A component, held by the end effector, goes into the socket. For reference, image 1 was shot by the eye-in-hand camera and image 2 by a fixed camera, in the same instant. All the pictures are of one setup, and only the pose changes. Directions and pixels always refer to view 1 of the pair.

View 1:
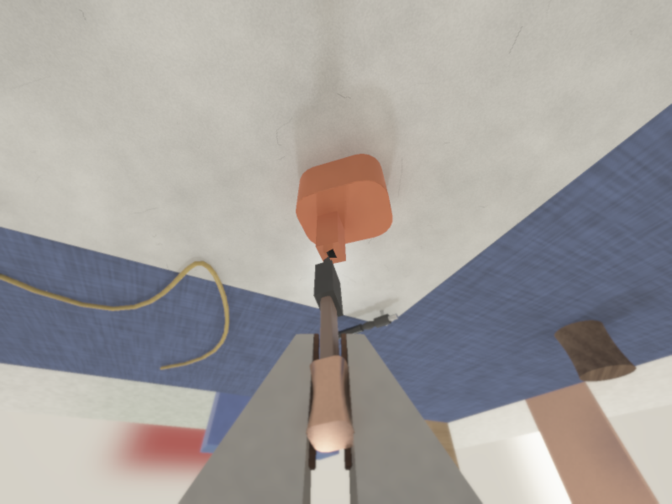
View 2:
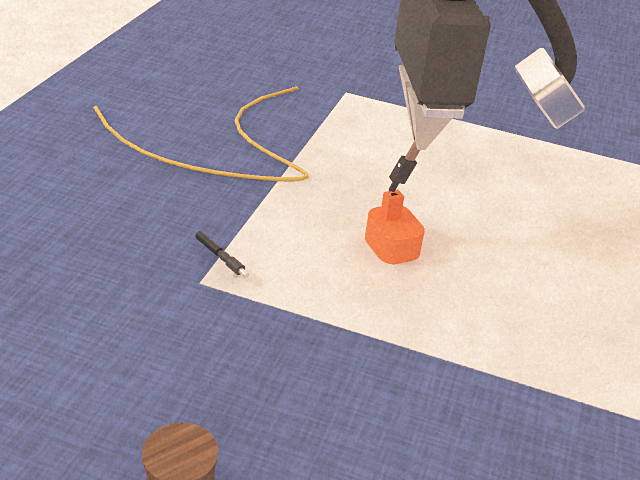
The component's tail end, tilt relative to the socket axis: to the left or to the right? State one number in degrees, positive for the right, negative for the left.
1.1
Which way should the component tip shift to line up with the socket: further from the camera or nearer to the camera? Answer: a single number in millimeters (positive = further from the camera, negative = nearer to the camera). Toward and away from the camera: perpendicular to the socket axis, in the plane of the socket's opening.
-2.4
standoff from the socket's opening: 2.1 mm

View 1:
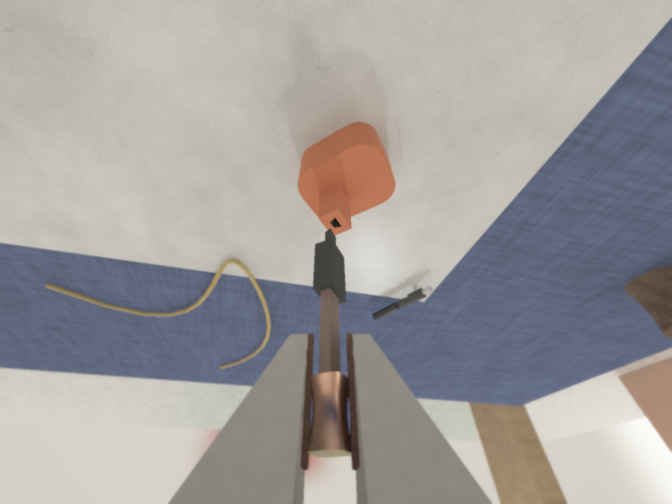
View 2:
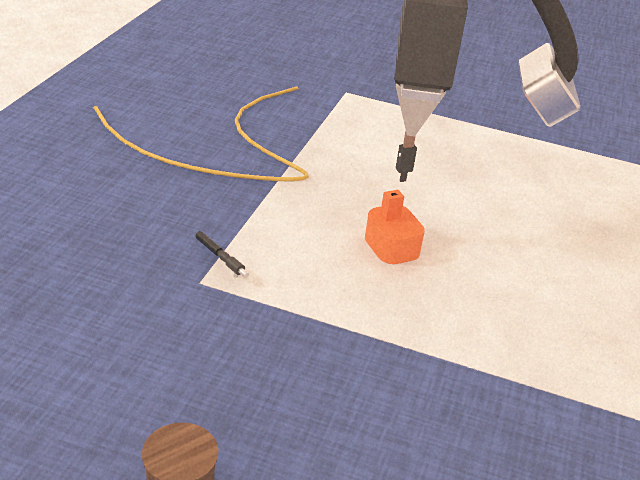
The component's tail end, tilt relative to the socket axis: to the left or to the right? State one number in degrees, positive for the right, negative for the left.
0.0
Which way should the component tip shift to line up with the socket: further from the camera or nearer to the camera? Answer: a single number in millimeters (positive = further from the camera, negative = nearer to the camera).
4.3
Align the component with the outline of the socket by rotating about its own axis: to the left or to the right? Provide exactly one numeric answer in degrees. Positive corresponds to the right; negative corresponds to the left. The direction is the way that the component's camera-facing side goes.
-5.3
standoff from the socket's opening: 10.6 mm

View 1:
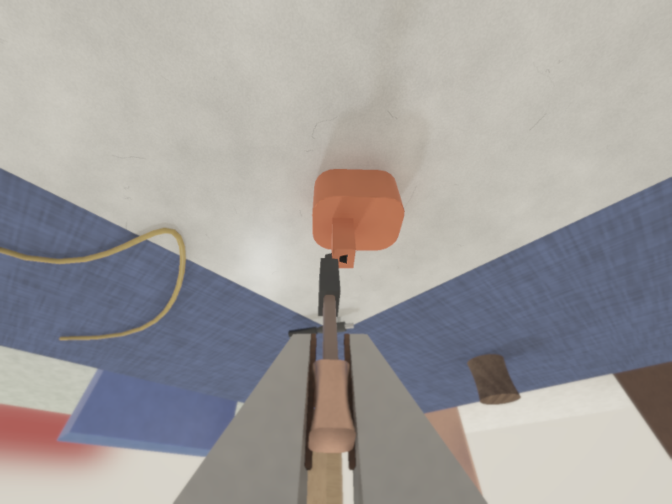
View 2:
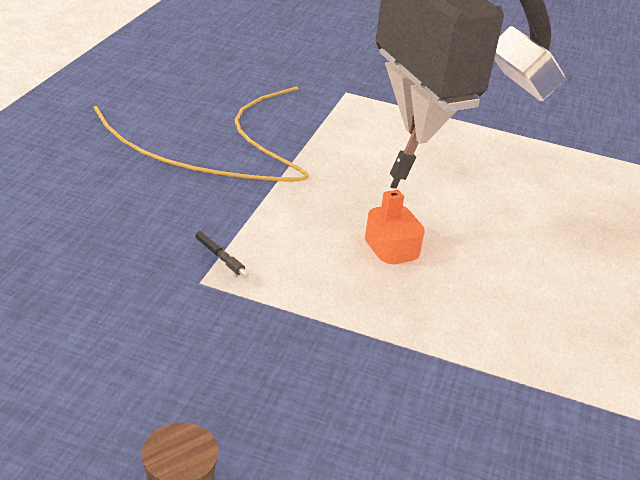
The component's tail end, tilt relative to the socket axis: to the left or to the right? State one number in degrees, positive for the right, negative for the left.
1.4
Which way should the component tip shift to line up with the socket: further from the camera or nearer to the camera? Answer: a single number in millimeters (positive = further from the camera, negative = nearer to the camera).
2.4
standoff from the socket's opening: 1.3 mm

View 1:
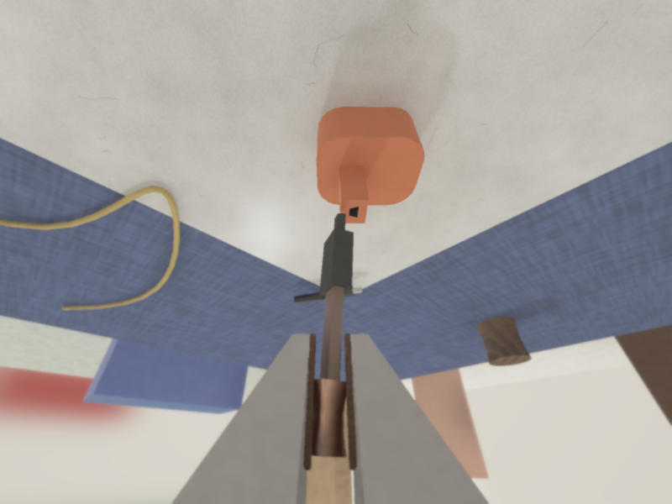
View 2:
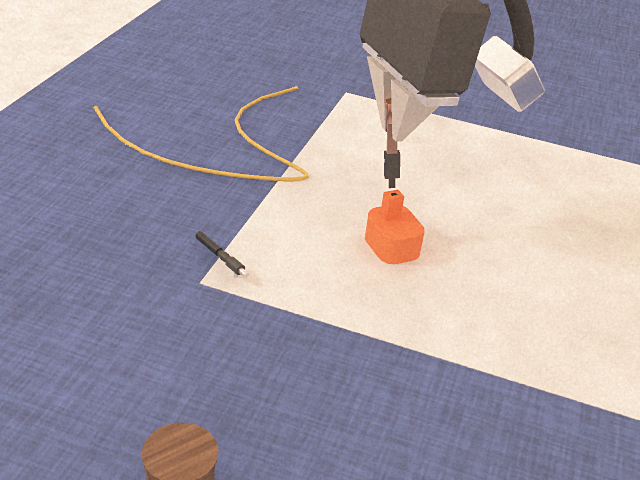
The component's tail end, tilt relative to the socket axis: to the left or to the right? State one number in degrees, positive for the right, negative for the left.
-4.8
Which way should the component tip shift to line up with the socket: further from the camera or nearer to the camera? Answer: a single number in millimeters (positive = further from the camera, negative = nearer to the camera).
1.0
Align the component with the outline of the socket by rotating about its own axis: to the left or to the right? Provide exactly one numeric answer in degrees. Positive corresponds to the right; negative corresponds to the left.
-20.0
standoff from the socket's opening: 2.6 mm

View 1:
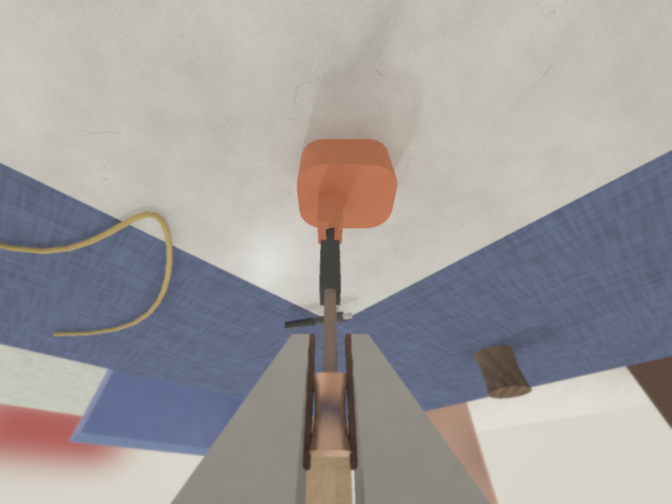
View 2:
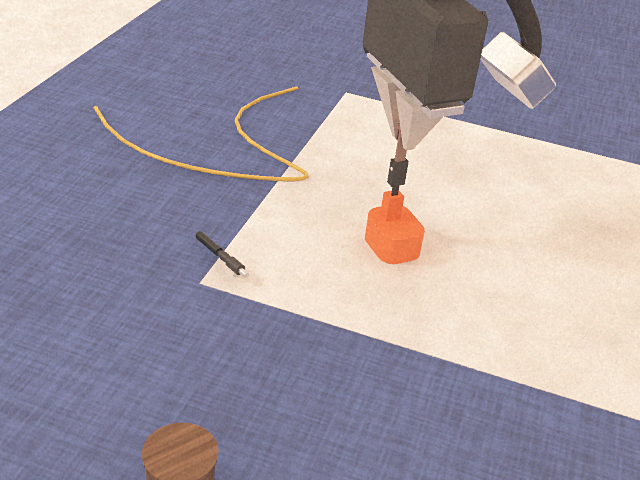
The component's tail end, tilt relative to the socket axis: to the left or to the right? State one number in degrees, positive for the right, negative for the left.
0.0
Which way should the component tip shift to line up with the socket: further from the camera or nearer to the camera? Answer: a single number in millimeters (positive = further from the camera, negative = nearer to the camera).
0.0
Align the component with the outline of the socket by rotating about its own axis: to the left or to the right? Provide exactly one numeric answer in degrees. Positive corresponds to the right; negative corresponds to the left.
0.0
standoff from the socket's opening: 0.2 mm

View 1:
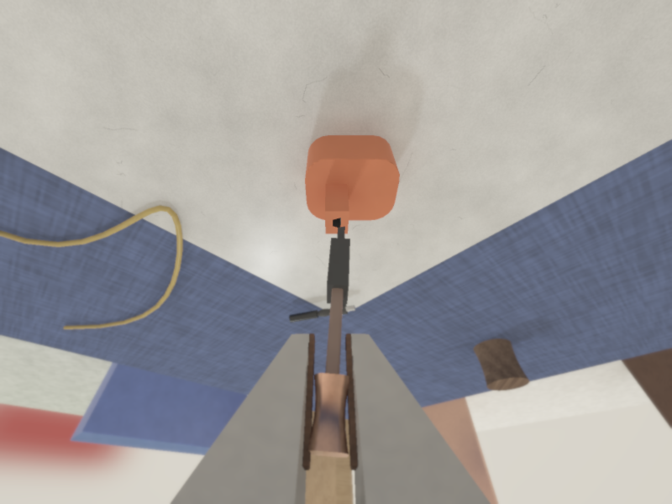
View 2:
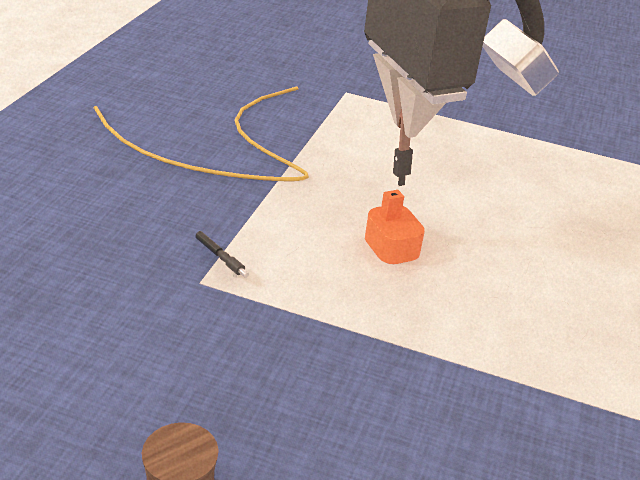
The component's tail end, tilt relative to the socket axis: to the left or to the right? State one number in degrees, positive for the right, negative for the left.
-4.2
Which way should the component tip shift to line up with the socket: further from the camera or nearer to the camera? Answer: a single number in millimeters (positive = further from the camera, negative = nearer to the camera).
3.2
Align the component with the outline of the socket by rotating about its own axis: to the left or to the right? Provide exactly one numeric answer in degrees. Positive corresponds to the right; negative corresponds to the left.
0.0
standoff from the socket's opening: 8.2 mm
